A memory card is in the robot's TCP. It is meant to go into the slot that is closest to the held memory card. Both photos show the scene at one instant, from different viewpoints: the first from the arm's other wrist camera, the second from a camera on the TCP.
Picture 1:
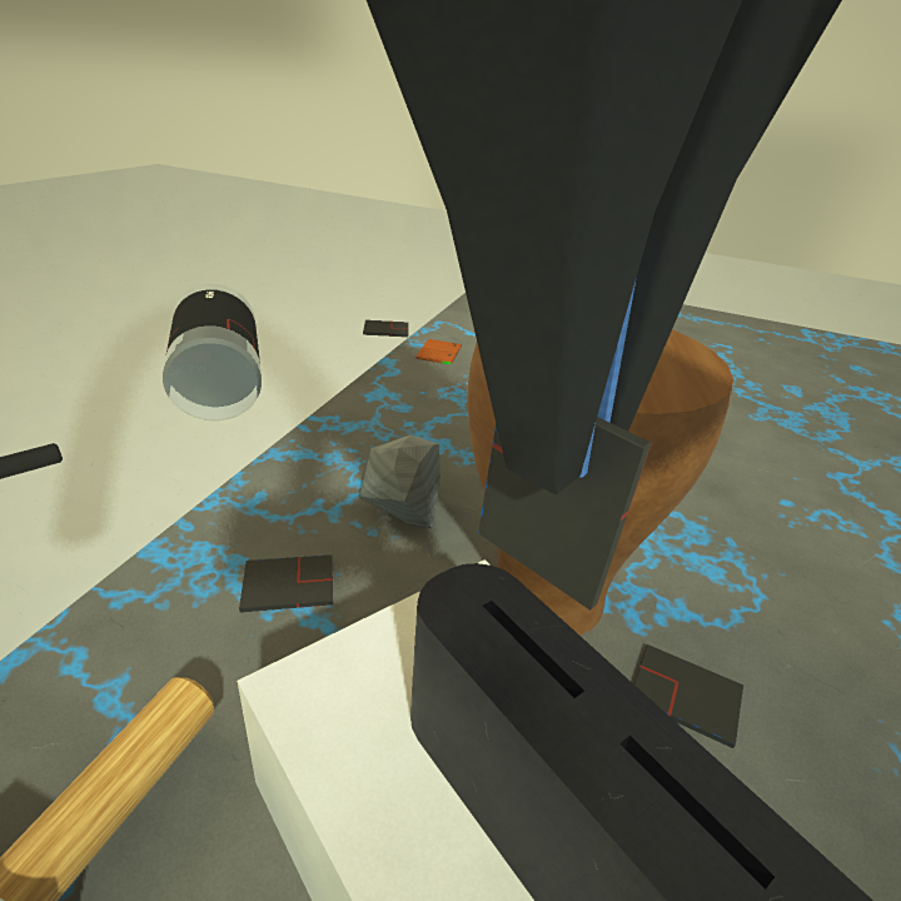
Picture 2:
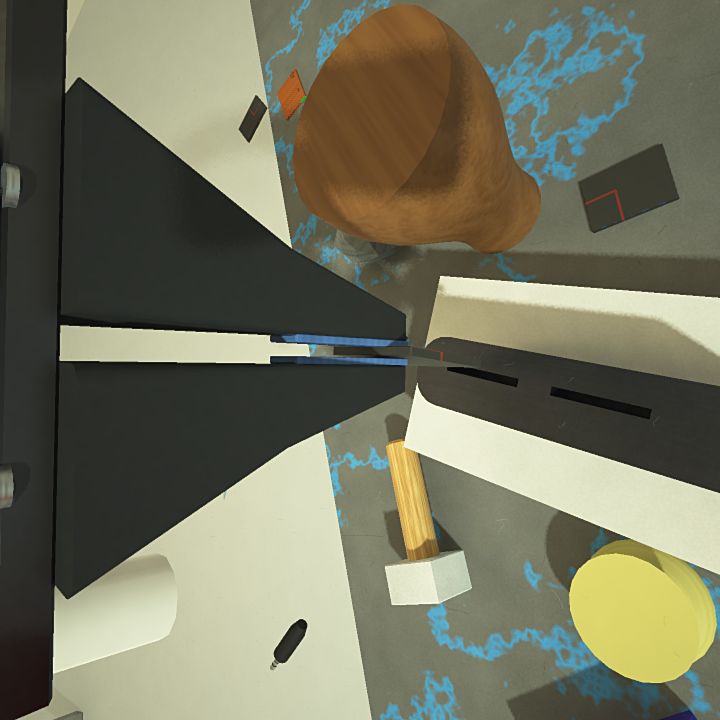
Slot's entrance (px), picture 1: (530, 645)
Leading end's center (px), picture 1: (534, 567)
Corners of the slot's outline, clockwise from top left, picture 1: (481, 605), (491, 600), (584, 691), (574, 698)
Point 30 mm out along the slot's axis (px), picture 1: (557, 516)
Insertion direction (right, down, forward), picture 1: [-0.08, 0.84, 0.54]
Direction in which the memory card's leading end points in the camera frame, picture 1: [-0.10, 0.82, 0.56]
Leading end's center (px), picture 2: (442, 363)
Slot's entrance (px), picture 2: (480, 374)
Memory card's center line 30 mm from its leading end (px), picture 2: (374, 351)
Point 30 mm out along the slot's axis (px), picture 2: (421, 364)
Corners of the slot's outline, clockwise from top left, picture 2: (448, 362), (518, 378), (516, 387), (446, 370)
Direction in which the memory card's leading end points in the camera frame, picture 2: [0.66, 0.10, 0.75]
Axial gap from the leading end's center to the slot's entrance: 15.8 mm
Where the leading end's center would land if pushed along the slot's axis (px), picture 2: (471, 368)
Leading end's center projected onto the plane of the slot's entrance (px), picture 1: (521, 629)
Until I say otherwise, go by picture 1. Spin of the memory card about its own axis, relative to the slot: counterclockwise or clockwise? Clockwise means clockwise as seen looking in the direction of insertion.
Counterclockwise
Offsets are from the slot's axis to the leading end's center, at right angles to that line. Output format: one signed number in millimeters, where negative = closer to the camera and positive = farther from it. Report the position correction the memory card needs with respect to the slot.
-3.1
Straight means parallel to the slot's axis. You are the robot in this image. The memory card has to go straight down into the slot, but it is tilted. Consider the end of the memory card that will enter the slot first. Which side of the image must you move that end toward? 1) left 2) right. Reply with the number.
2
